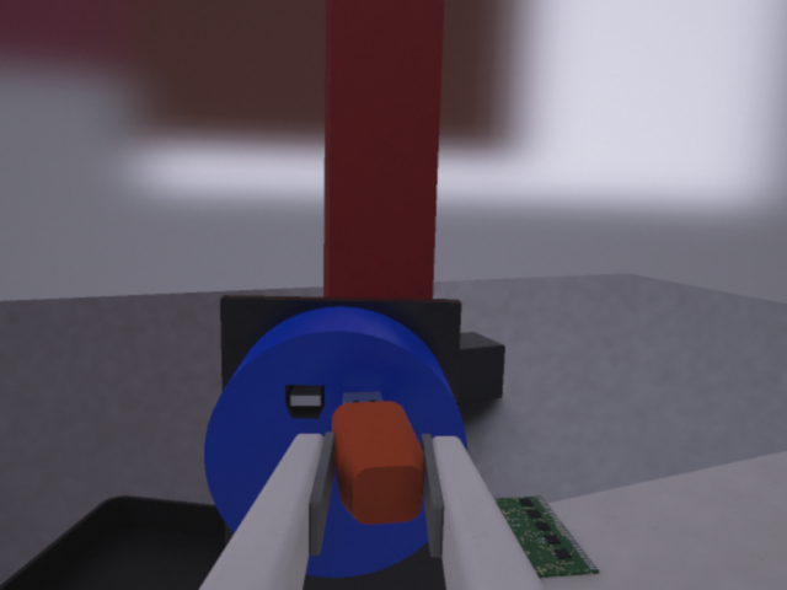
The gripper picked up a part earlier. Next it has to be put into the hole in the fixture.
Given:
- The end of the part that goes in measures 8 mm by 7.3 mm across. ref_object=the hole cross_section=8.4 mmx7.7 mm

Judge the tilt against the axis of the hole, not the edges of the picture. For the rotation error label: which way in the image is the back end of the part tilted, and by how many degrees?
Right, 7°

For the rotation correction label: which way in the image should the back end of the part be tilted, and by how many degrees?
Left, 7°

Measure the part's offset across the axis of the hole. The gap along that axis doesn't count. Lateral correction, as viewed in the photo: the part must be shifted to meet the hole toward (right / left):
Left

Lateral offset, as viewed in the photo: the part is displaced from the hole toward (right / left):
Right

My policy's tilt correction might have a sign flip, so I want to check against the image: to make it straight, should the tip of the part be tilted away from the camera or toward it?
The tip should be tilted away from the camera.
